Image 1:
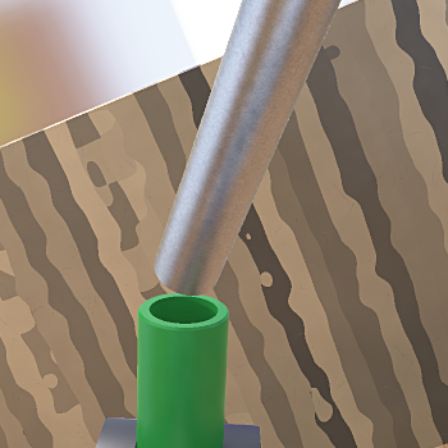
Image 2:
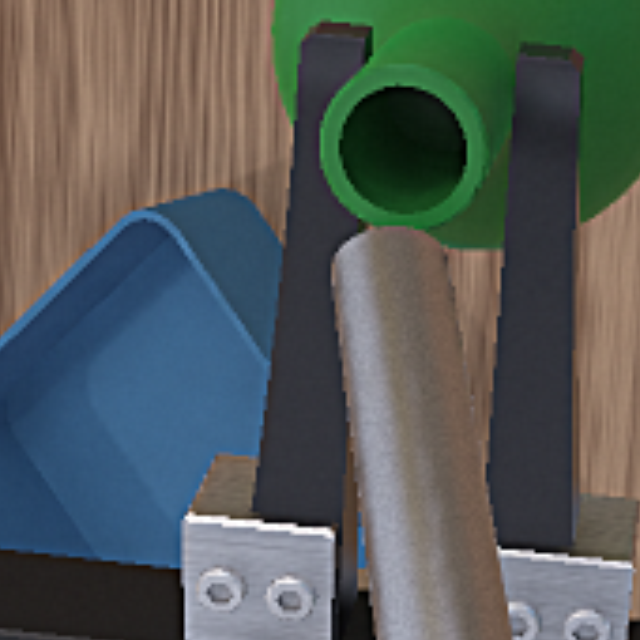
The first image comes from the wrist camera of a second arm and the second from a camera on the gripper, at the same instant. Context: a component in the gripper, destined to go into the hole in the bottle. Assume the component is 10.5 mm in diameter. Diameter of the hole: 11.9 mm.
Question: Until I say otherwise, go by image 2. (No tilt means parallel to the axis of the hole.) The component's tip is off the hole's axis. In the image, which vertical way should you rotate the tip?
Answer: Down
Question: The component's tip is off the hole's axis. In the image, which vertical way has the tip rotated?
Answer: Up
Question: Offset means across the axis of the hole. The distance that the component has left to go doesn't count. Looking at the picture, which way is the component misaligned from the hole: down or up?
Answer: Down
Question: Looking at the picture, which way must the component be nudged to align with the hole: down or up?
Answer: Up
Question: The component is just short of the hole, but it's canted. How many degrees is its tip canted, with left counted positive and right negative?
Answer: +12°
